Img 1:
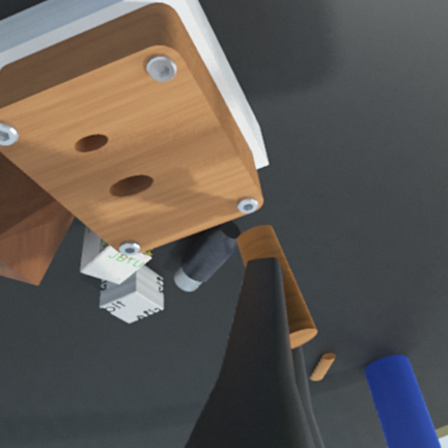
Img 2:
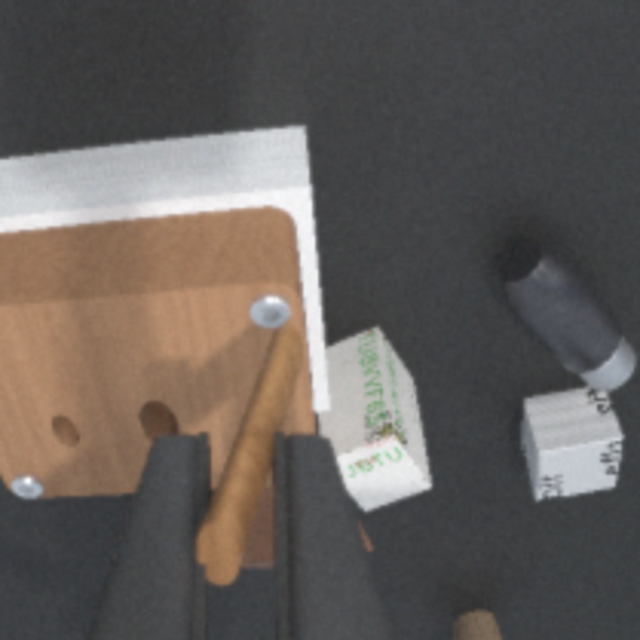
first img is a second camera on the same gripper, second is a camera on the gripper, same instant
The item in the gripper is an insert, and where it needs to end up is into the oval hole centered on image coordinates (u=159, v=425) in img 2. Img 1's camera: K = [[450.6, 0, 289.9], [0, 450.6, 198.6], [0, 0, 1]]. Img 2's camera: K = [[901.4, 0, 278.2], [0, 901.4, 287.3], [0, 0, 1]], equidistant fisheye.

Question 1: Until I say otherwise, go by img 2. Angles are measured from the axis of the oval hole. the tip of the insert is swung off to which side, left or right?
right

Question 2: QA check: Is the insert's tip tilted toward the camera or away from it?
The tip is tilted 7.5° away from the camera.

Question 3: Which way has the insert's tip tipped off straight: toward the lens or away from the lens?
Away from the lens, by 7.5°.

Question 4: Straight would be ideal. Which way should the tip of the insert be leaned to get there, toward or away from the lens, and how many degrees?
Toward the lens, 7.5°

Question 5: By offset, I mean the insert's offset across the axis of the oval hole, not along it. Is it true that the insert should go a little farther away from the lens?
Yes

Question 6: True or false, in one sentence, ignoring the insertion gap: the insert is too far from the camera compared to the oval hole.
False, it is not too far from the camera.

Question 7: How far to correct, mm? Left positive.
22.2 mm

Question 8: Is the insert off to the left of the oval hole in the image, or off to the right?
It's off to the right.

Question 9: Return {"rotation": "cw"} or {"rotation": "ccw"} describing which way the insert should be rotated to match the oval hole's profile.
{"rotation": "ccw"}
